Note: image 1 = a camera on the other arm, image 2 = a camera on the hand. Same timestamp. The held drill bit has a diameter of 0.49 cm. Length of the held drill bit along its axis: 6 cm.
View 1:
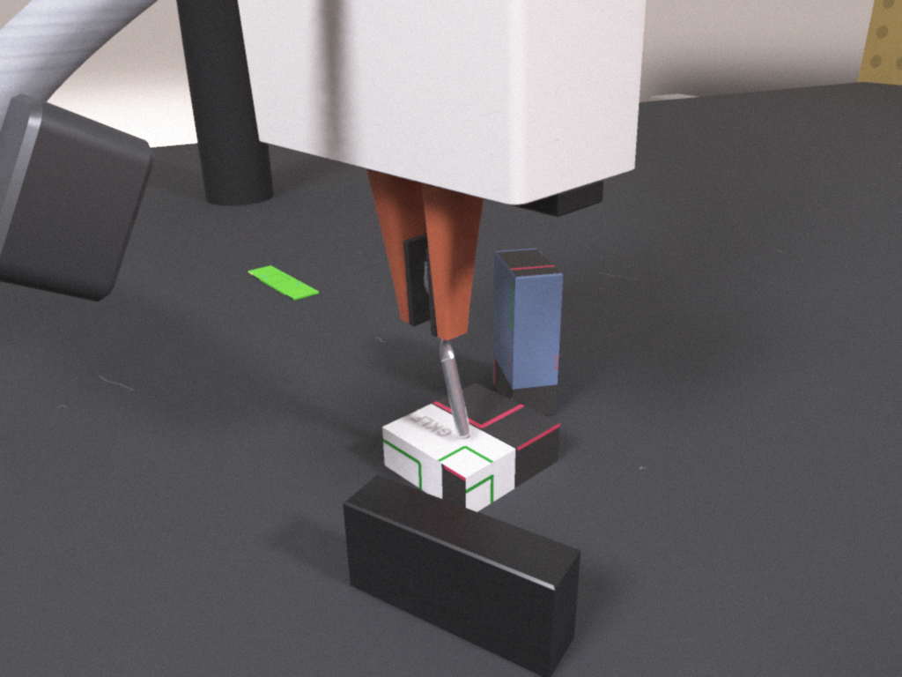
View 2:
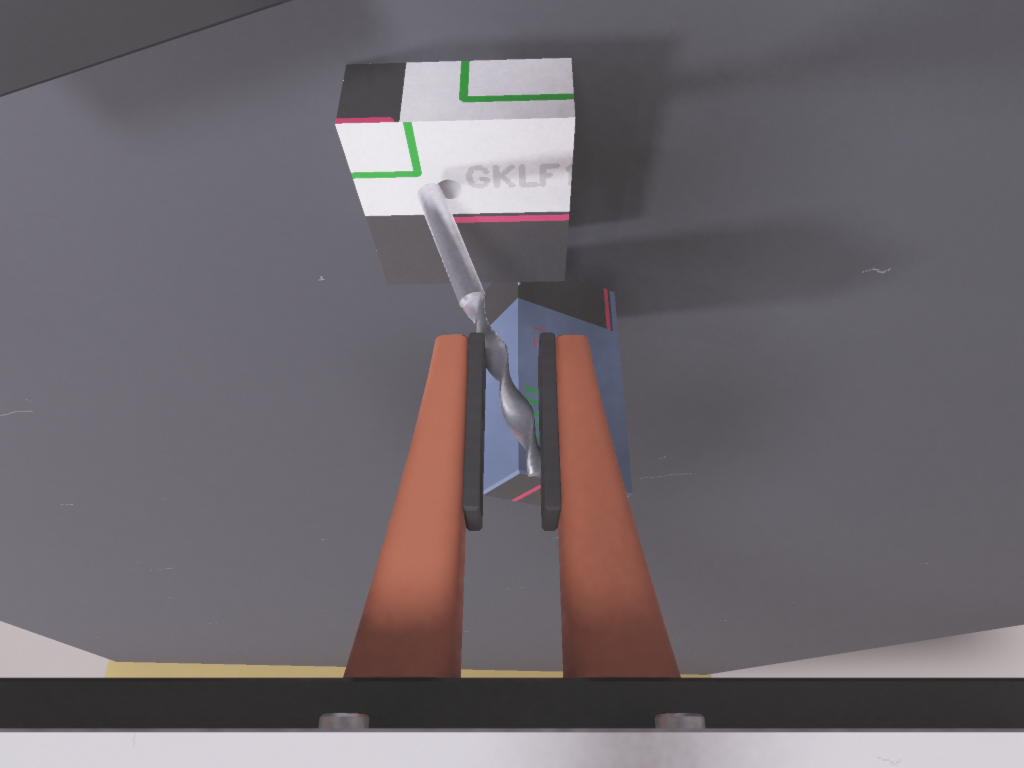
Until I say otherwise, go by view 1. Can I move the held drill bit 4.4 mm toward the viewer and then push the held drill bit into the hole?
Not yet. That move goes the wrong way. Tilt the held drill bit's back end 11° to the right and 17° toward the viewer, pivoting on its leading end. Shift the held drill bit 4.4 mm away from the viewer. Then slide it straight in.
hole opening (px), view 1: (462, 435)
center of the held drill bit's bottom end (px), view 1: (464, 435)
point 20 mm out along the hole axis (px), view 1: (462, 384)
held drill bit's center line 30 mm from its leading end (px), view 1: (445, 349)
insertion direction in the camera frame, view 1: [0.01, 0.91, 0.42]
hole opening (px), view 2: (449, 189)
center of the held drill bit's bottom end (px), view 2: (428, 190)
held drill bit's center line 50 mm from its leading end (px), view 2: (519, 416)
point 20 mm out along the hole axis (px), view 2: (444, 270)
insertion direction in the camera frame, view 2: [0.00, -0.88, 0.47]
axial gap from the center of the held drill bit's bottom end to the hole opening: 2.9 mm
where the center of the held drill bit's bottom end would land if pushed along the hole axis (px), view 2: (429, 179)
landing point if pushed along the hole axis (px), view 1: (464, 442)
